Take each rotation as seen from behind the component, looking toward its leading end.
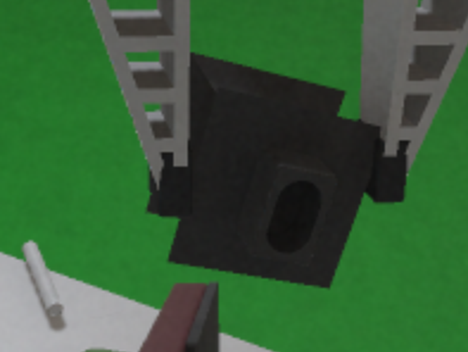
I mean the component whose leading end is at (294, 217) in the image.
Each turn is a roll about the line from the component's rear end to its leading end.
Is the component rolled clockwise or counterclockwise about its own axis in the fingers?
Counterclockwise

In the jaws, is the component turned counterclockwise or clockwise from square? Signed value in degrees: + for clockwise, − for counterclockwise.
-16
